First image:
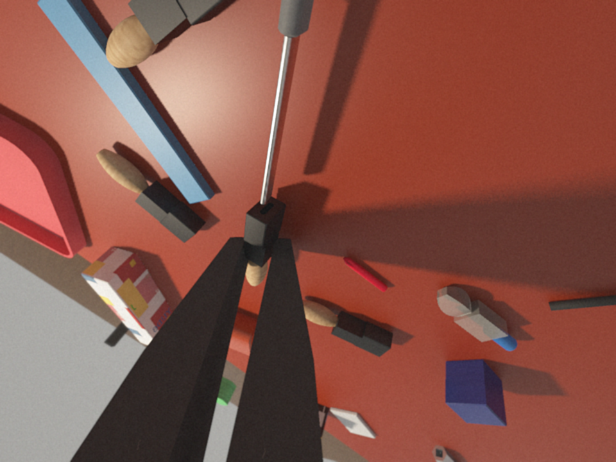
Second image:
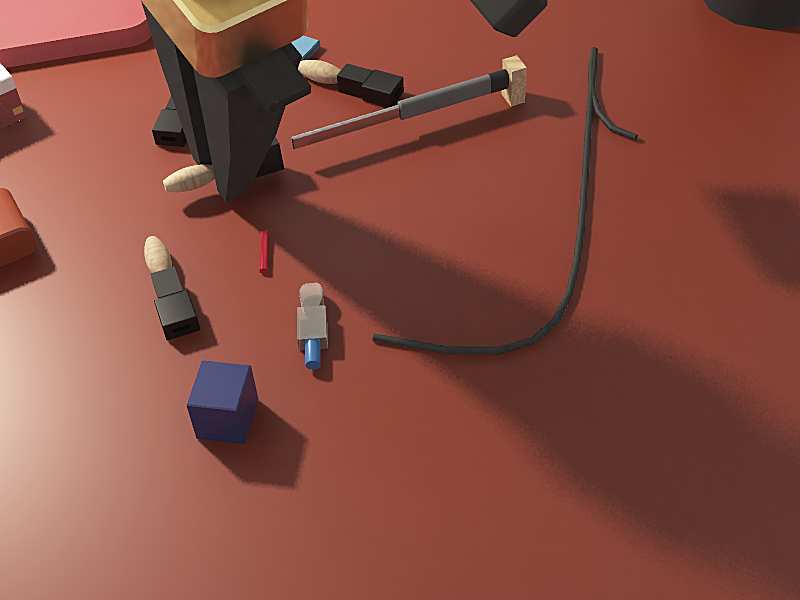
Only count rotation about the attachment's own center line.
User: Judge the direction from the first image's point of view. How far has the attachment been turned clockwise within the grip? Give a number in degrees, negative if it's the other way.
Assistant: 26
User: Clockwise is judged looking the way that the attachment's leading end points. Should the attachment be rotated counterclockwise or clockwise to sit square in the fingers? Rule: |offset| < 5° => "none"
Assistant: Clockwise
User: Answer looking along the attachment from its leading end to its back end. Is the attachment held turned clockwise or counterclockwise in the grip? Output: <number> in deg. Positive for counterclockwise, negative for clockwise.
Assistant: -26
